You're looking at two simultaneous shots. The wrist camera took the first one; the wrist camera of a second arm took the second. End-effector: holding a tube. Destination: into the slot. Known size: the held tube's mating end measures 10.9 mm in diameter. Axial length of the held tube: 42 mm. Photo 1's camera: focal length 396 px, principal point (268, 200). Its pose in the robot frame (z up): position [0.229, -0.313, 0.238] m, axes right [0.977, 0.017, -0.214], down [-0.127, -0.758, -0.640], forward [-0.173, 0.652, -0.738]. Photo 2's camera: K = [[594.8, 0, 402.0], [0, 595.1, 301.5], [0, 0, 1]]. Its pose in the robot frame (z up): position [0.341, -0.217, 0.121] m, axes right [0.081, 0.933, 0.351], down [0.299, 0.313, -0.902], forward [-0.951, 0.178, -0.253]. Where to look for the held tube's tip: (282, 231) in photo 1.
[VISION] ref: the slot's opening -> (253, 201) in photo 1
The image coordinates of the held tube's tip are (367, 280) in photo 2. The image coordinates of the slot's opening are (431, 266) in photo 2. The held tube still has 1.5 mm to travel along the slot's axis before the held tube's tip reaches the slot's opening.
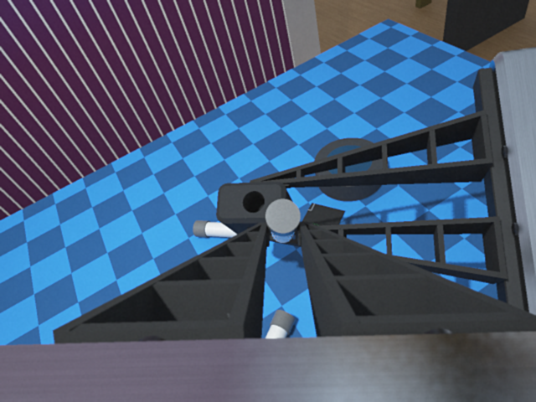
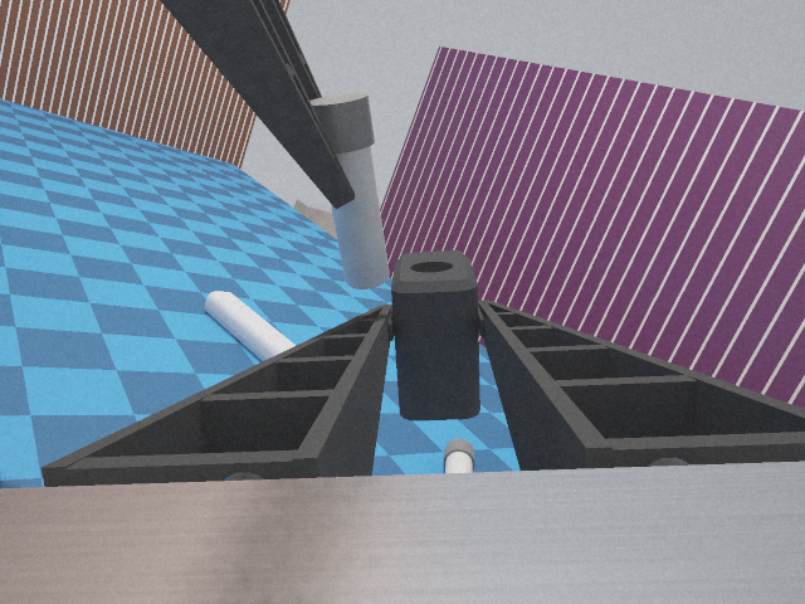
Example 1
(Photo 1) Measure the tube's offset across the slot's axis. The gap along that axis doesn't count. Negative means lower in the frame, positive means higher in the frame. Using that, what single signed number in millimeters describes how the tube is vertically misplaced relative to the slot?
-16.2 mm

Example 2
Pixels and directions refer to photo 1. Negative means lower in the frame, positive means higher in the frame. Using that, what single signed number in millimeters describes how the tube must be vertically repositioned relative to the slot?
+16.2 mm

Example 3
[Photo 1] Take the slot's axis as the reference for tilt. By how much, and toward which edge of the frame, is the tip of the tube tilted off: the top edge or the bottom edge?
4° toward the top edge

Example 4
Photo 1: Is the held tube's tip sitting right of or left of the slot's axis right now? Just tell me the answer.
Right

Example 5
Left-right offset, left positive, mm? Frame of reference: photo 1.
-14.9 mm

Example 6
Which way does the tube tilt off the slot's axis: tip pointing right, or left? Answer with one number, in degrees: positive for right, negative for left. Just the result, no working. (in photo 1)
-10

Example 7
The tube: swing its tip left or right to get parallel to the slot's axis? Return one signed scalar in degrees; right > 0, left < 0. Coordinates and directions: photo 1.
10
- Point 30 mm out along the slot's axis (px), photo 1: (237, 182)
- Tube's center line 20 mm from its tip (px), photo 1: (282, 225)
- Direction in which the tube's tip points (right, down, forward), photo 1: [0.04, 0.22, 0.98]
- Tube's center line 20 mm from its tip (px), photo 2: (354, 200)
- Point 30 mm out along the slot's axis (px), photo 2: (426, 150)
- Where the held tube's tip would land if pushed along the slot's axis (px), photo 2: (368, 286)
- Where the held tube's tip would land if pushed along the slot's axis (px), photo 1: (283, 232)

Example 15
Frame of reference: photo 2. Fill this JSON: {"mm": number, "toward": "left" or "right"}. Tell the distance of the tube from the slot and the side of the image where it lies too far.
{"mm": 16.4, "toward": "left"}
